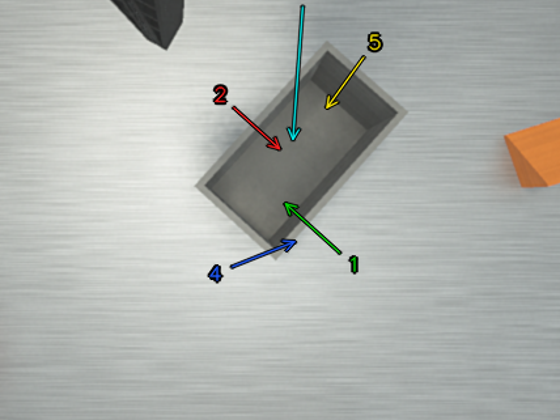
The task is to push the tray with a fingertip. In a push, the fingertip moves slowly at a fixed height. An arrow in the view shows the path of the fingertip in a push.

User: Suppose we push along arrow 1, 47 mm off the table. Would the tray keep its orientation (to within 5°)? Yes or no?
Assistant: No
